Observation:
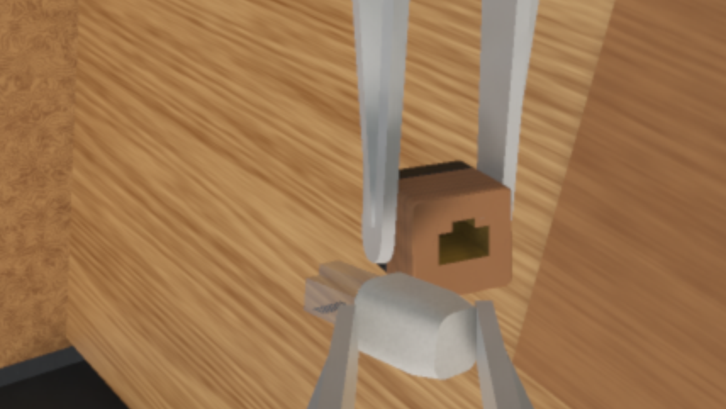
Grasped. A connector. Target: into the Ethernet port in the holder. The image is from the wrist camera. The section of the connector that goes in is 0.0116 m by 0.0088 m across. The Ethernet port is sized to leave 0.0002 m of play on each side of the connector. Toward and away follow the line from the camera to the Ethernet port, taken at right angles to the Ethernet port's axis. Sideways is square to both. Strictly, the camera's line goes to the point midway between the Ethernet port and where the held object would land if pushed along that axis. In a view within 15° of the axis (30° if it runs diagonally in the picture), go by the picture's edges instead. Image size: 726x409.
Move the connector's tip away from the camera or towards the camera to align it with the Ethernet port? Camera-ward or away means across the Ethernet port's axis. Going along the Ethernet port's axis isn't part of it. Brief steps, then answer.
Tip at (326,288), Ethernet port at (464,245)
Gap along the axis ≈ 2.5 mm
Pushed straight in, it lands at (322,283)
Its miss has a component of 79.7 px towards the camera
Scale that way ≈ 4.18 px/mm
Offset = 79.7 / 4.18 = 19.1 mm
=> Away

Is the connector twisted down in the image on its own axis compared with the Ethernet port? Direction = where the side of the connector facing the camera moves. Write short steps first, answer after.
Across its tip, its midline runs from (324,309) to (327,267)
Matched to the Ethernet port, that would run from (327,308) to (325,267)
So it's rolled about 8° up in the image
=> No

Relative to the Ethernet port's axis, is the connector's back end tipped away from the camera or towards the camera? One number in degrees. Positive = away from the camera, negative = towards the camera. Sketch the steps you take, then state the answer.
If it were straight, the connector would be seen about 29° from end-on
It's seen about 46° from end-on
Its back end leans 46 - 29 = 17° away from the camera, so its tip points towards the camera
=> 17

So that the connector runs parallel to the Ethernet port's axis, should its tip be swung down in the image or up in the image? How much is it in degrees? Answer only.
Up, 17 deg
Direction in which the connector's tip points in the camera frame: [-0.73, -0.14, 0.67]
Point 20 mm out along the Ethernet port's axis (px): (509,279)
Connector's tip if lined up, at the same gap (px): (469,249)
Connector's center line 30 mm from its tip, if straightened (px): (380,353)
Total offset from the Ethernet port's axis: 31.9 mm
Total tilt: 24 deg
